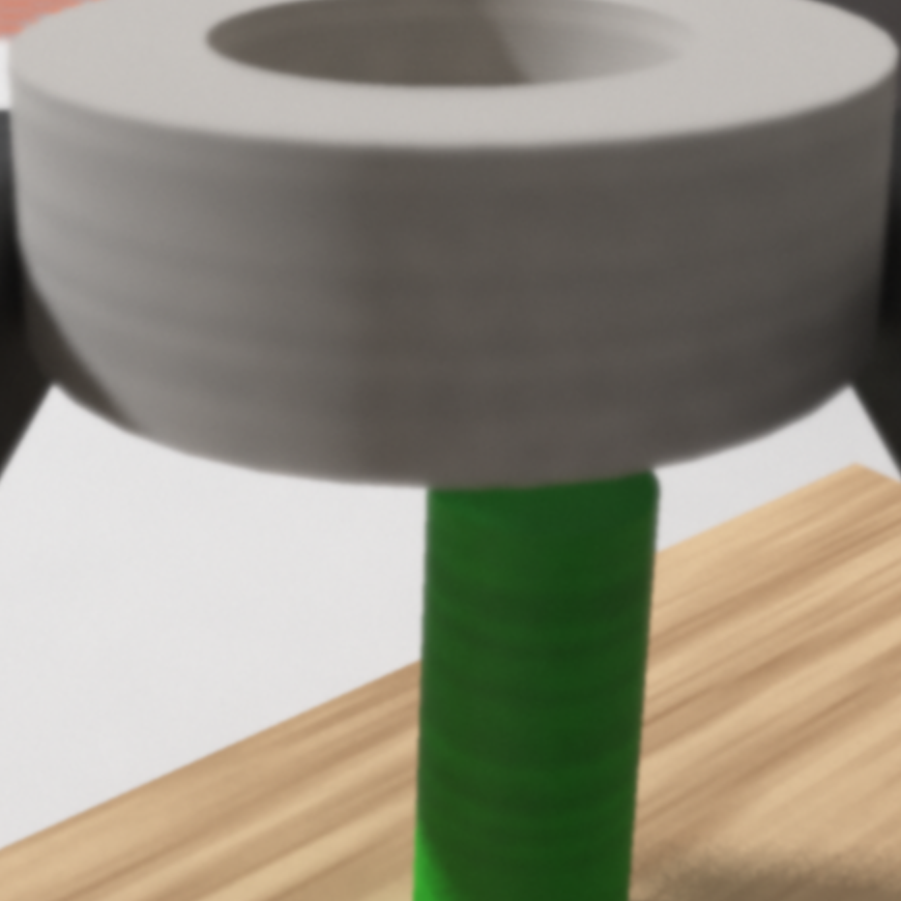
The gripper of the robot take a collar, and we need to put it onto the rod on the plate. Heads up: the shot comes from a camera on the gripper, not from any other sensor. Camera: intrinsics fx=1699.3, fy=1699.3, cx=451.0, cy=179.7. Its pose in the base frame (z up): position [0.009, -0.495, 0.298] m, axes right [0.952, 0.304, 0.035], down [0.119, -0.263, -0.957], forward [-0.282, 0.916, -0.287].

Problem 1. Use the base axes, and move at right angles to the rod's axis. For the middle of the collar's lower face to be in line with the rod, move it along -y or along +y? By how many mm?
1 mm +y

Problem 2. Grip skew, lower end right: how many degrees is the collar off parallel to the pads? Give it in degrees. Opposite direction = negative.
0

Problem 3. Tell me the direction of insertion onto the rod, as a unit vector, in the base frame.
[0.00, 0.00, -1.00]

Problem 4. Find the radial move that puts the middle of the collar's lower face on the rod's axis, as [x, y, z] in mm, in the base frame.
[5.1, 0.7, 0.0]

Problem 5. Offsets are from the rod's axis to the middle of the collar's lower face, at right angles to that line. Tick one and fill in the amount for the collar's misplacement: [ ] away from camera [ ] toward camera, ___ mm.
Away from camera, 1 mm

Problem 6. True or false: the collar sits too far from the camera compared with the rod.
True

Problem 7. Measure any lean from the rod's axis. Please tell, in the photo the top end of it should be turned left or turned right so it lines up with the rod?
right

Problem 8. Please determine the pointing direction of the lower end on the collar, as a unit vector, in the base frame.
[0.03, 0.01, -1.00]

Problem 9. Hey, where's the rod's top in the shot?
(543, 479)

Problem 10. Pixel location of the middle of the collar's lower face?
(451, 302)

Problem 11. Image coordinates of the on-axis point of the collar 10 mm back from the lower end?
(451, 112)

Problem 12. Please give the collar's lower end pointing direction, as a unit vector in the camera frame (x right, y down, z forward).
[0.00, 0.96, 0.28]

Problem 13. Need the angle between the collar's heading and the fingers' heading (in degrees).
90

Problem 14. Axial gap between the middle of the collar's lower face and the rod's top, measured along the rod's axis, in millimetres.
9 mm

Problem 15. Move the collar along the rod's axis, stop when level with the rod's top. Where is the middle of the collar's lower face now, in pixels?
(445, 468)
